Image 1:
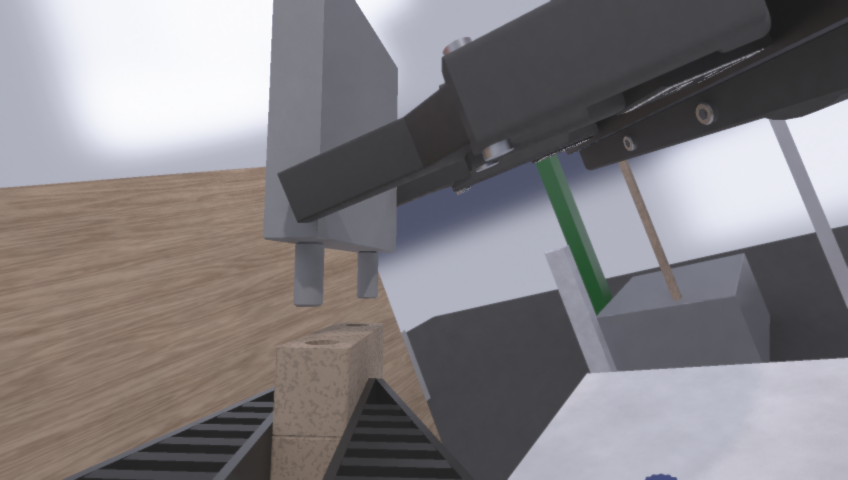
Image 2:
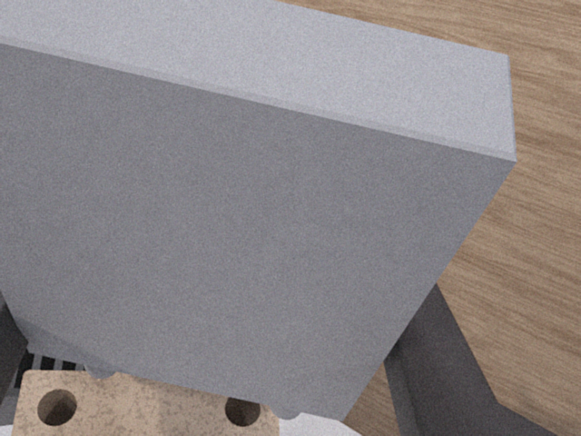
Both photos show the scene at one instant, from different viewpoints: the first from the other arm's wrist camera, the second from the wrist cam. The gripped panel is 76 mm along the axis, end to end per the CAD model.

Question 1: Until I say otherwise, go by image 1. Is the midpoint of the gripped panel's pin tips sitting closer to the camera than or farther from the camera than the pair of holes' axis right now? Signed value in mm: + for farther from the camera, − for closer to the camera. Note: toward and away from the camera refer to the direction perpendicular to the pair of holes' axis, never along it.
7.6
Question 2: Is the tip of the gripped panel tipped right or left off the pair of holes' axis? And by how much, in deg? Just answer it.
0 deg
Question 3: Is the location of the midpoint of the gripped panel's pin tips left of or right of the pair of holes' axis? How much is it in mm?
Left, 0.4 mm
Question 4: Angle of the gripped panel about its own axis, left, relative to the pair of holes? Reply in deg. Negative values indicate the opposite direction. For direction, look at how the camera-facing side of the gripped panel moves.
12
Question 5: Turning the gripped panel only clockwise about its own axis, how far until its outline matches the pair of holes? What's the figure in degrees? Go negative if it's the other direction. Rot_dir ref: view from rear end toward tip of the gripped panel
-12
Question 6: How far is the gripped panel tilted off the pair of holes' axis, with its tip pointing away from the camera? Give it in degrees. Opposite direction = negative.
1
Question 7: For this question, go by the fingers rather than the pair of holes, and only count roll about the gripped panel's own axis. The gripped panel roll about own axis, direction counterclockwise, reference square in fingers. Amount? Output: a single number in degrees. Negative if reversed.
-12
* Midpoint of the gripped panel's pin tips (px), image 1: (342, 301)
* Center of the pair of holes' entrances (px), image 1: (342, 332)
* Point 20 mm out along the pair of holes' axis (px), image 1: (345, 249)
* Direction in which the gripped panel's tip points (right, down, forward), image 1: [0.00, 1.00, -0.09]
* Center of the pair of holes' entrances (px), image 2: (152, 408)
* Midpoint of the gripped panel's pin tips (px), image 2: (194, 383)
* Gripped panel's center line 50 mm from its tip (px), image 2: (205, 220)
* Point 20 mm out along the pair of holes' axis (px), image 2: (150, 365)
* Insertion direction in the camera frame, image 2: [-0.17, 0.58, 0.80]
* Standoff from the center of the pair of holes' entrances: 6.9 mm
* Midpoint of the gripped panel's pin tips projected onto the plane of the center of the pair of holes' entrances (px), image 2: (193, 397)
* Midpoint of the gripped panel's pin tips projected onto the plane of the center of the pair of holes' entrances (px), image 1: (341, 328)
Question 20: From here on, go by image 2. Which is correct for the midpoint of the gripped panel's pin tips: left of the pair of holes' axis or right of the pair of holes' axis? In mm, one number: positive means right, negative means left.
7.3
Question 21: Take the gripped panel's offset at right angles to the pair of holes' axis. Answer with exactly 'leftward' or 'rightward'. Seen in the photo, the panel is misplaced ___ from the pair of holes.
rightward
